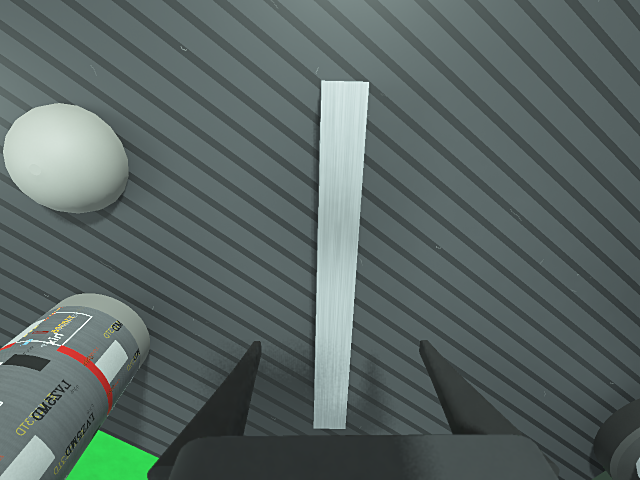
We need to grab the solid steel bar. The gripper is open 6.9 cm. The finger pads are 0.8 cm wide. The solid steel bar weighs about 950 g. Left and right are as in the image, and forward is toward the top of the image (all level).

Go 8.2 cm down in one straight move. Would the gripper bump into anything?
Yes.
